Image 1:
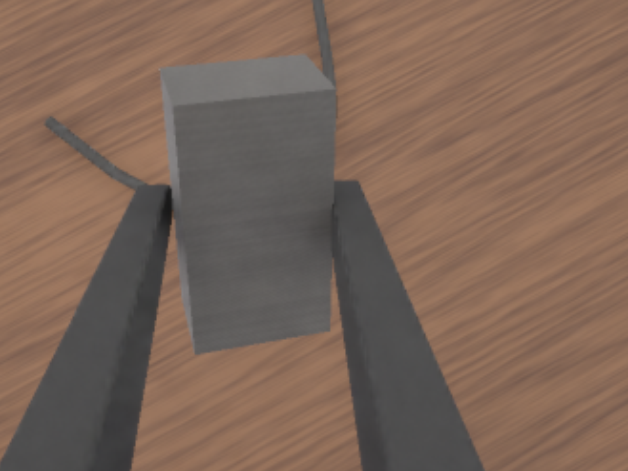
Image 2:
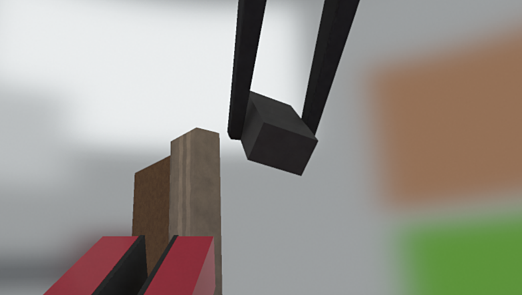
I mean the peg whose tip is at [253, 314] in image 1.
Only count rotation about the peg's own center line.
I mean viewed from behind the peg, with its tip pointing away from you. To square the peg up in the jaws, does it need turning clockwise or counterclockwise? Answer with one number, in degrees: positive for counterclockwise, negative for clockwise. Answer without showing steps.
-13

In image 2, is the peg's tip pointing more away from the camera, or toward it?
Toward

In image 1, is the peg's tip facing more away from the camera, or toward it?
Away
